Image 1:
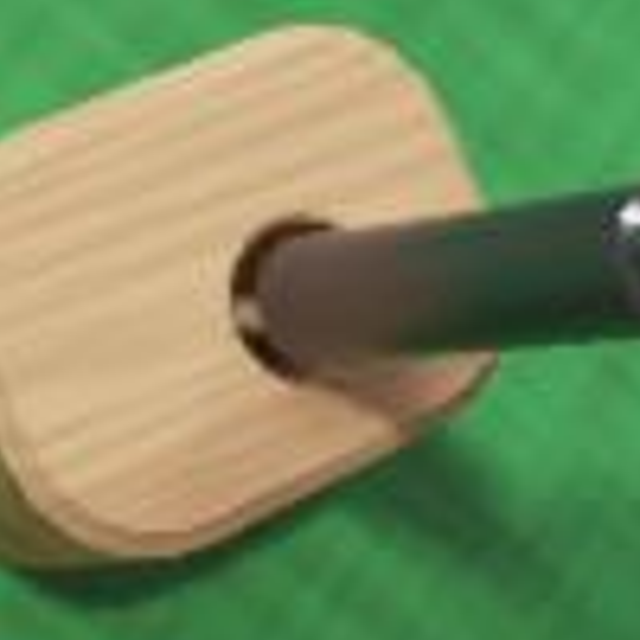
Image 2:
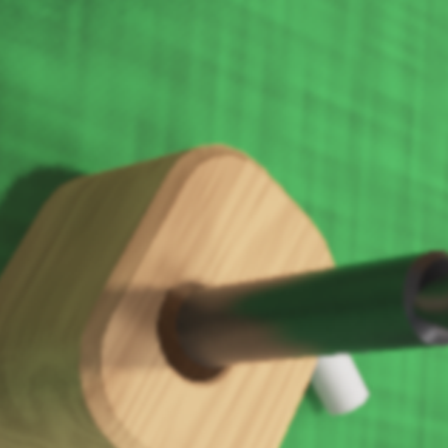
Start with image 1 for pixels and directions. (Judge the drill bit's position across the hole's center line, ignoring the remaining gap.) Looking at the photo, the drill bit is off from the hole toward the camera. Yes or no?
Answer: Yes

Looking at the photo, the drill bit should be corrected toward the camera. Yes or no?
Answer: No

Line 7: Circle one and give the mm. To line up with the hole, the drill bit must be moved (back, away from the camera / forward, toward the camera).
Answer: Back, away from the camera, 0.8 mm

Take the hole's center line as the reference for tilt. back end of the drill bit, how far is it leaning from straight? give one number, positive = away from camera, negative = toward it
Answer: +7°

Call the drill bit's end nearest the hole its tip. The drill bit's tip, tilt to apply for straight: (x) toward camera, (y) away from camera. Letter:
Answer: y

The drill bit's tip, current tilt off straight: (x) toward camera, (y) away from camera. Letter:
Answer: x

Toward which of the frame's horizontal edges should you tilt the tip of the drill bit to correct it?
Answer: Toward the bottom edge

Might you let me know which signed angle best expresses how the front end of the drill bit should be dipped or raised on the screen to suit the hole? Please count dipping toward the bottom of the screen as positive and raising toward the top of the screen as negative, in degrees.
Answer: +6°

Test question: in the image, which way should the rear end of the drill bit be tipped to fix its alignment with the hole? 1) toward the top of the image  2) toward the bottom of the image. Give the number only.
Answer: 1
